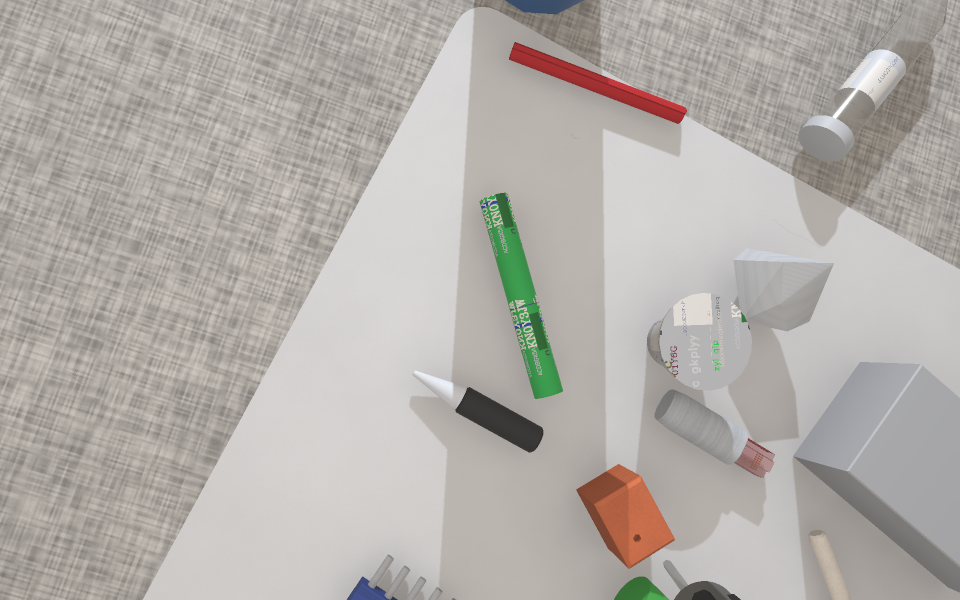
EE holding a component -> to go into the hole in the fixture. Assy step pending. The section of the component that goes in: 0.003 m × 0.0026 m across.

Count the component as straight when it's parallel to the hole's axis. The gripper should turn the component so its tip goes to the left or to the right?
So the tip goes to the left.

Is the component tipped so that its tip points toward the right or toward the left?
Its tip points toward the right.

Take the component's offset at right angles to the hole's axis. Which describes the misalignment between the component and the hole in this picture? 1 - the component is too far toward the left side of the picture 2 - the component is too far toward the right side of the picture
1

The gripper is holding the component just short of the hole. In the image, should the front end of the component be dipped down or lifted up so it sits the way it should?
down

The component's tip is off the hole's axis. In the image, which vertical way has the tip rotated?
Up
